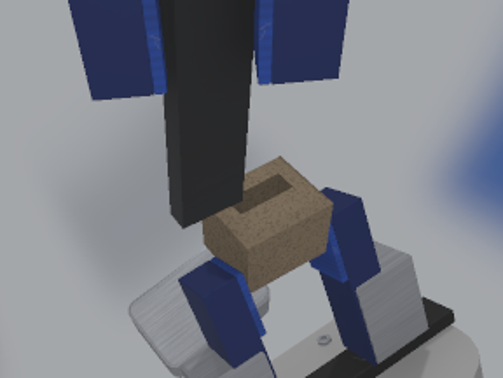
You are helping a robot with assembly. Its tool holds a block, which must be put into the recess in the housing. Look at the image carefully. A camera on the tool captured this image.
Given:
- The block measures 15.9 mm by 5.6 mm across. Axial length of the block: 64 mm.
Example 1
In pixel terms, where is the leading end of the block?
(206, 208)

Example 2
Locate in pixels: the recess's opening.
(260, 193)

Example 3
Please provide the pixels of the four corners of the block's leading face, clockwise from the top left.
(170, 214), (228, 187), (242, 201), (183, 230)

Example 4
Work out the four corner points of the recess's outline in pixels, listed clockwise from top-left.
(226, 199), (278, 173), (293, 186), (240, 214)

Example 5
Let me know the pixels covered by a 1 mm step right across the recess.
3.8

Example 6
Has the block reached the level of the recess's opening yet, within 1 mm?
No

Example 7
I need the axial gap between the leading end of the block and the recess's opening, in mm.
17.0 mm

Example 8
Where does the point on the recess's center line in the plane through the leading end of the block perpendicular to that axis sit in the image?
(261, 144)

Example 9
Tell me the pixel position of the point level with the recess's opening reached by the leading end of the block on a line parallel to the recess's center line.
(210, 255)

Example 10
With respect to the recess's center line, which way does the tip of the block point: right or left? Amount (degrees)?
Left, 3°

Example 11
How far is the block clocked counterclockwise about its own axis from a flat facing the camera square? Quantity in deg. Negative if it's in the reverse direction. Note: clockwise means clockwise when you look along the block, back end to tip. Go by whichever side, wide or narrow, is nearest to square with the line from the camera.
33

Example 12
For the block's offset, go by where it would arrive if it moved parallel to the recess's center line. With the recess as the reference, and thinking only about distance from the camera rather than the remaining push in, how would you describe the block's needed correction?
Further from the camera

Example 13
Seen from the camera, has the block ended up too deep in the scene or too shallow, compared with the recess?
Too shallow

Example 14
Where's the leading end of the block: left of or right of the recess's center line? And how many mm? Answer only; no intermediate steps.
Left, 13.1 mm

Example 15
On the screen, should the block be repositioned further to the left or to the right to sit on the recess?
It should be repositioned further to the right.

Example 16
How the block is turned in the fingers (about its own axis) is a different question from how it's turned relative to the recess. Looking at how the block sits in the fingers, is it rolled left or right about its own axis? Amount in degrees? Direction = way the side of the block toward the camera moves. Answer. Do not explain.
Right, 31°

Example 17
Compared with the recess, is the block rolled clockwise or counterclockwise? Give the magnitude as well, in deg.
0°

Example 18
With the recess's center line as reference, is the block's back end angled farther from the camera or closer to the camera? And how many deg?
Farther, 1°
